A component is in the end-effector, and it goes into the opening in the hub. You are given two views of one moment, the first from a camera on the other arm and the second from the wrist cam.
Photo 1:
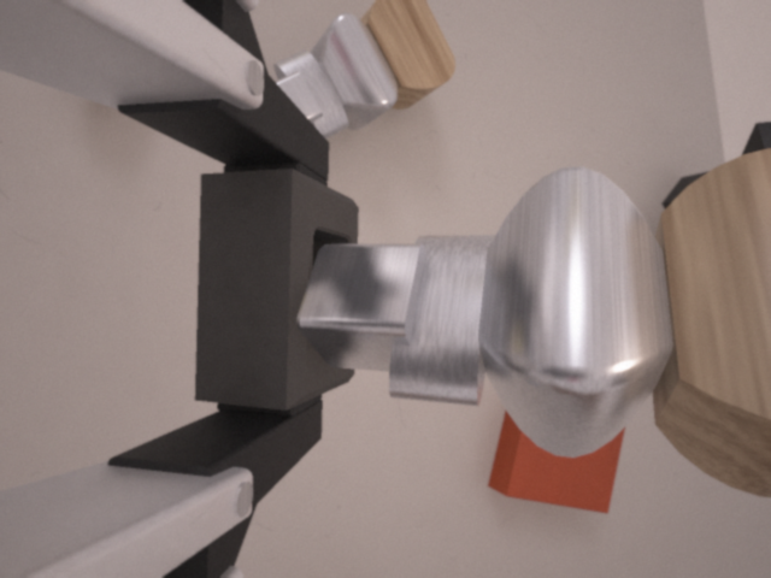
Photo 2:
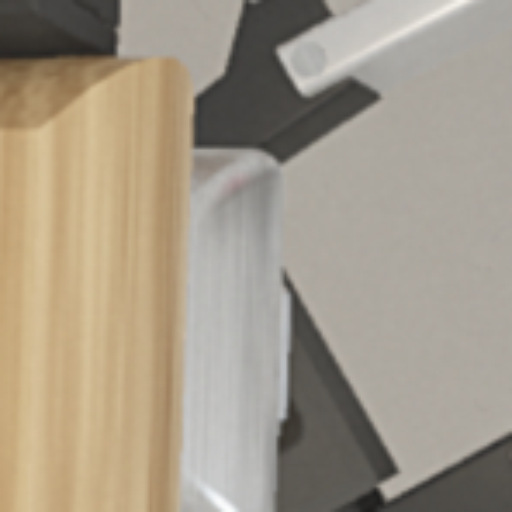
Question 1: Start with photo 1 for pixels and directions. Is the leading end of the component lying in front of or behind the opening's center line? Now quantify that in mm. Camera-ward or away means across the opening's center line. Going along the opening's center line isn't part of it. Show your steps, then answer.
Photo 1: leading end at [326, 306], opening at [334, 280]
Photo 2: leading end at [218, 354], opening at [208, 406]
Let g be the gap along the axis, d the offset away from photo 1's camera, and s the offset downward in photo 1
s ≈ 5.1 mm
In photo 1 it looks -1.5 mm out along the axis: 0.92 g + 0.4 d - 0.01 s = -1.5
In photo 2 it looks -2.0 mm out along the axis: 0.27 g + 0.89 d + 0.36 s = -2.0
Solving: g = 0.3 mm, d = -4.4 mm
=> 4.4 mm in front

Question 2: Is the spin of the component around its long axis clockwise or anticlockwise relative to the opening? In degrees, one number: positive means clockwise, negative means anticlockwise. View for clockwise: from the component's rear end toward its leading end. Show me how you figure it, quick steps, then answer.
Across its leading end, its midline runs from [313, 347] to [337, 269]
Matched to the opening, that would run from [324, 352] to [327, 261]
So it's rolled about 32° clockwise
=> 32

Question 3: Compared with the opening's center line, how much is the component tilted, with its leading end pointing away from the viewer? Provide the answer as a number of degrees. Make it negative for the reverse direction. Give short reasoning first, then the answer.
Leading end at [326, 306]
50 mm back along its center line: [612, 317]
If it were straight, that would be at [611, 317]
The difference has a component of 1.1 px toward the viewer
At about 0.87 px/mm, that's 1.1 / 0.87 = 1.3 mm
Its rear end leans asin(1.3 / 50) = 1° that way, so its leading end points away from the viewer
=> 1

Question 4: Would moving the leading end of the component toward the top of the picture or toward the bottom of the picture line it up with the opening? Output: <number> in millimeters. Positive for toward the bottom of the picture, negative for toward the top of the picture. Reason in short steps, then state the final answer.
Leading end at [326, 306], opening at [334, 280]
Gap along the axis ≈ 0.4 mm
Pushed straight in, it lands at [323, 306]
Its miss has a component of 26.2 px toward the bottom of the picture
Scale that way ≈ 5.11 px/mm
Offset = 26.2 / 5.11 = 5.1 mm
=> -5.1

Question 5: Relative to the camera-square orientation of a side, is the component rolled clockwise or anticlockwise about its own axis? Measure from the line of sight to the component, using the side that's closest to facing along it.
clockwise

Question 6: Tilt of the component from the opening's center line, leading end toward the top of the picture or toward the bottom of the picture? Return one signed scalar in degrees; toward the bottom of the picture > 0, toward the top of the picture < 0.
0

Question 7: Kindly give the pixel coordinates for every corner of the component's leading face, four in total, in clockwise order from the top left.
[321, 242], [350, 292], [330, 367], [294, 325]

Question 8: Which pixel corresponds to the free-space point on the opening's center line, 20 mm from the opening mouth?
[432, 282]

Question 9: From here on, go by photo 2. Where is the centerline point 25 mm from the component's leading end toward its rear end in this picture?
[163, 350]

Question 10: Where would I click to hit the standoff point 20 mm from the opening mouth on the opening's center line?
[162, 413]

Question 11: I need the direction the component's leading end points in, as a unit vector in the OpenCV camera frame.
[0.20, 0.01, 0.98]

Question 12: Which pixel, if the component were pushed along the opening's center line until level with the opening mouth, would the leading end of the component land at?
[219, 354]

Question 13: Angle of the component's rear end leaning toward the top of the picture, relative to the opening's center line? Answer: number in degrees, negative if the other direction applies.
1

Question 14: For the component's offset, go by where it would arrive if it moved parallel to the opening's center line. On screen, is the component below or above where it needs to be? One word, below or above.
above

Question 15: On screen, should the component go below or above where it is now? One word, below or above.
below
